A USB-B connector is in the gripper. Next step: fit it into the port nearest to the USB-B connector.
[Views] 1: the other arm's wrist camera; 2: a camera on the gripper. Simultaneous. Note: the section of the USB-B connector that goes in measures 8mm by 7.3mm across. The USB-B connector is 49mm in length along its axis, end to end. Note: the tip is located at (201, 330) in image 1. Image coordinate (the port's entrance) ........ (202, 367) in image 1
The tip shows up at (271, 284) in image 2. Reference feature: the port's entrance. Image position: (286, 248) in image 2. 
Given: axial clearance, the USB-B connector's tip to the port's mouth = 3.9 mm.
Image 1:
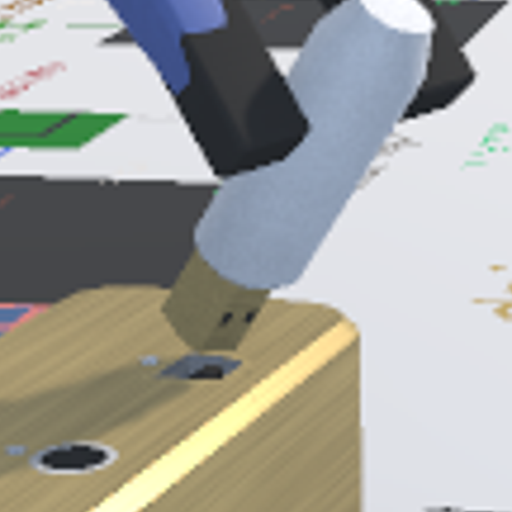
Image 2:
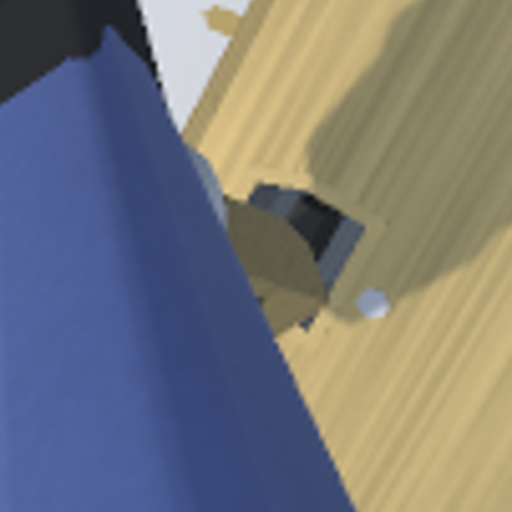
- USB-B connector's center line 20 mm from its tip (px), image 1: (277, 204)
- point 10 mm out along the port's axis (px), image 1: (199, 285)
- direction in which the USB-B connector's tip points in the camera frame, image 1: [-0.51, 0.75, 0.42]
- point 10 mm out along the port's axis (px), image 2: (248, 276)
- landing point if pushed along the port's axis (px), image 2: (285, 273)
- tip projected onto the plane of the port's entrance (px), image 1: (202, 362)
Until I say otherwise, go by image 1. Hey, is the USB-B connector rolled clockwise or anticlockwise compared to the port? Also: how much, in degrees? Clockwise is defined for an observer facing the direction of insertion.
clockwise, 28°
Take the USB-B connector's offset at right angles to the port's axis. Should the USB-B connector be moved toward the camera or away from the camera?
toward the camera
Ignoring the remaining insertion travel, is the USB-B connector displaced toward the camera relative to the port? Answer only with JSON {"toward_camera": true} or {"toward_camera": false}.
{"toward_camera": false}
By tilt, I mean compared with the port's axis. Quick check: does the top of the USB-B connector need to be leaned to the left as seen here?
Yes.
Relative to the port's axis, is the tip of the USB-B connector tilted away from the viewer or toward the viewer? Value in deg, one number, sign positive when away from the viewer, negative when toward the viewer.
22
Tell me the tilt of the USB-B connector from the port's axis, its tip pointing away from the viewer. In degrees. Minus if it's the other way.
22
